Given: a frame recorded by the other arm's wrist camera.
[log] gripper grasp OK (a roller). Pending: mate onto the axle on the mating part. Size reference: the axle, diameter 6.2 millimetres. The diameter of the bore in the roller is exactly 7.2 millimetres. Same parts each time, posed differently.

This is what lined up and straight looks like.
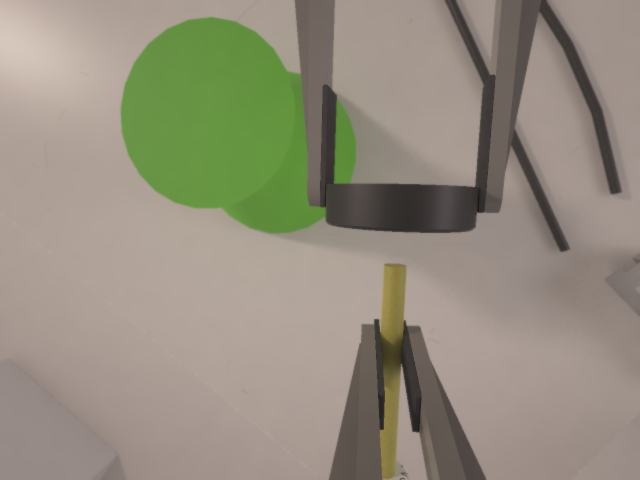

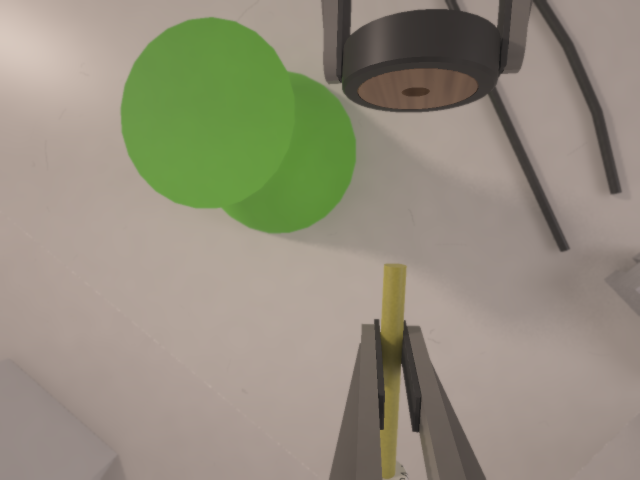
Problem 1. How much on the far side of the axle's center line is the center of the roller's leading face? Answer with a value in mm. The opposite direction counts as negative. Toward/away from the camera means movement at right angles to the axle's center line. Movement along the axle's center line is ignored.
2.6
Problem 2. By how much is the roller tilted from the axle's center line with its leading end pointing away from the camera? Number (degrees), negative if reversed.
-3
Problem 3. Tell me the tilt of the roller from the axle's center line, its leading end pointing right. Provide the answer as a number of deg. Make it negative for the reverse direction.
0
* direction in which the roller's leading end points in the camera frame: [-0.04, 1.00, 0.06]

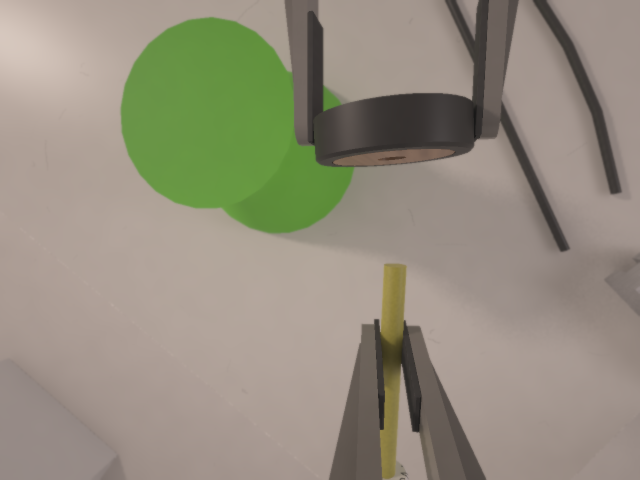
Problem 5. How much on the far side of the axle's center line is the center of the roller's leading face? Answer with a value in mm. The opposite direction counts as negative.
-3.6
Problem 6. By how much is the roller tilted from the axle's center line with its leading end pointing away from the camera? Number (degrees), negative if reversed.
0
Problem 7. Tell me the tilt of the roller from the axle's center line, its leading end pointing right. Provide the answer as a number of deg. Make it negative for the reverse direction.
5
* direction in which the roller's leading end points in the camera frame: [0.06, 0.99, 0.10]

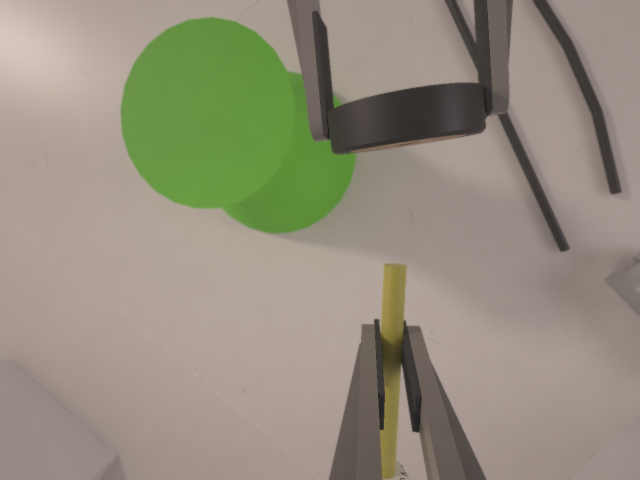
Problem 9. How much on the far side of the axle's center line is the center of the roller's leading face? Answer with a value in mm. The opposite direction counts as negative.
0.8
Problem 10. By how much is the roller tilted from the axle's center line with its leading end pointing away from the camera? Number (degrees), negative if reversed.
6
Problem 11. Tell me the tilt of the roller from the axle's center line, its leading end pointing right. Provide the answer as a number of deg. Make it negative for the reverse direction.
8
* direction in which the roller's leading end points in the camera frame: [0.14, 0.97, 0.19]

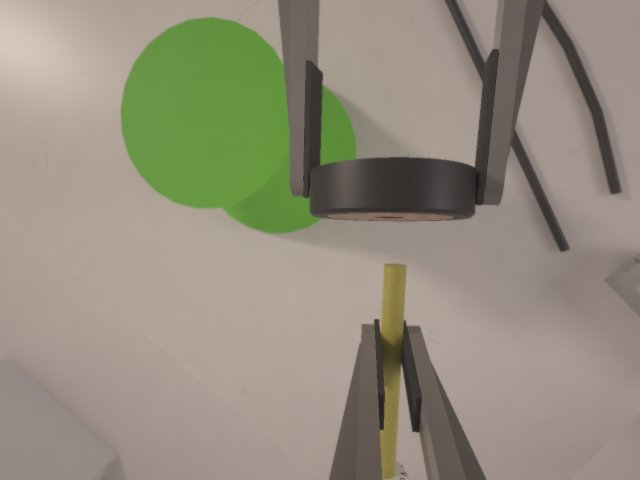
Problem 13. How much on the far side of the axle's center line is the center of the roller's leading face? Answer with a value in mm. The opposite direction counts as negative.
-9.5
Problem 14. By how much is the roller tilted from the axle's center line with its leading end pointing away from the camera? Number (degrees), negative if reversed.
-6
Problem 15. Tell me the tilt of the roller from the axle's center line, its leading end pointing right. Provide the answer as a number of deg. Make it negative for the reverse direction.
2
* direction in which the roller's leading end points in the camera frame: [-0.02, 1.00, 0.01]

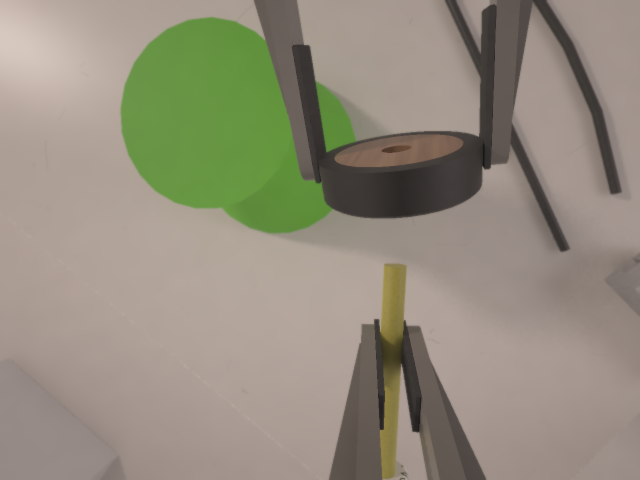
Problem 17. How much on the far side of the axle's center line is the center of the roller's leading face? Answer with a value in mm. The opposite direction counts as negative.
-3.5
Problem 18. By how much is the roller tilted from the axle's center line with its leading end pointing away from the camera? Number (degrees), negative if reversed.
20
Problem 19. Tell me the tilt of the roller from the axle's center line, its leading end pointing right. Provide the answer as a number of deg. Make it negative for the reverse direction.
7
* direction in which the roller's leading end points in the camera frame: [0.16, 0.89, 0.42]

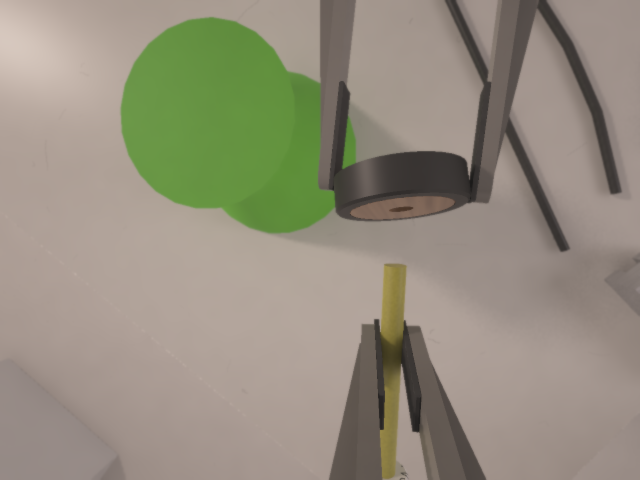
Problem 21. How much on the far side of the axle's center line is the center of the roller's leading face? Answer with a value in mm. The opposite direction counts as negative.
11.1
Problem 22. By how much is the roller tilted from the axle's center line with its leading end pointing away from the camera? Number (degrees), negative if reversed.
-13
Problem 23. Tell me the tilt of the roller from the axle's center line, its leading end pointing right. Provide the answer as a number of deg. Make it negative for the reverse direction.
8
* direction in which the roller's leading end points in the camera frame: [0.06, 0.99, -0.13]
